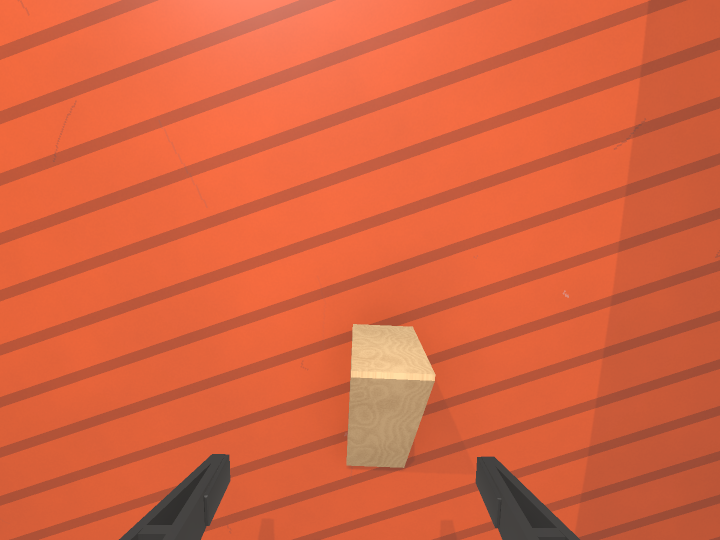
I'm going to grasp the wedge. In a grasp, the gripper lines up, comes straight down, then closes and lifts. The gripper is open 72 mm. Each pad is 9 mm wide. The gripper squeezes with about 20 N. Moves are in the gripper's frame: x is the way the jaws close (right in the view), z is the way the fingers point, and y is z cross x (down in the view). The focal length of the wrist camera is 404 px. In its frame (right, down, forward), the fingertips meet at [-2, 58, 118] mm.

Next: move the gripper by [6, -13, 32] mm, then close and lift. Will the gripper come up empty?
No

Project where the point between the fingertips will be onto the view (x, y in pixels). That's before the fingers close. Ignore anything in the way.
[371, 380]
